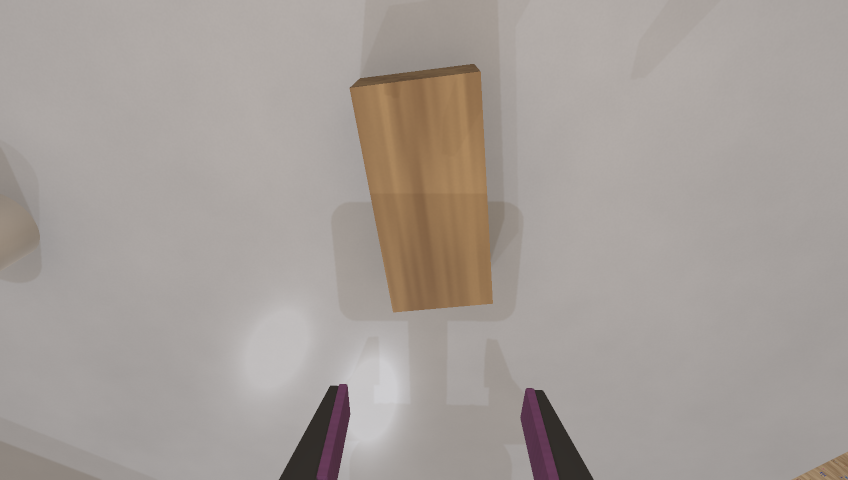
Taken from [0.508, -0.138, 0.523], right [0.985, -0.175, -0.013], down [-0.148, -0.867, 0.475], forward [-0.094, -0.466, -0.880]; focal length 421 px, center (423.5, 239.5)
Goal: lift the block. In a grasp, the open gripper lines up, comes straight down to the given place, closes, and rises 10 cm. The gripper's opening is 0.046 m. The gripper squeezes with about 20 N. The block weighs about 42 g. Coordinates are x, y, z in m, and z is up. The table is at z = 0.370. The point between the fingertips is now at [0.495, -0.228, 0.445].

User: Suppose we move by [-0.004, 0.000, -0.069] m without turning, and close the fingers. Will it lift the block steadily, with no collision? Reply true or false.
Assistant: false
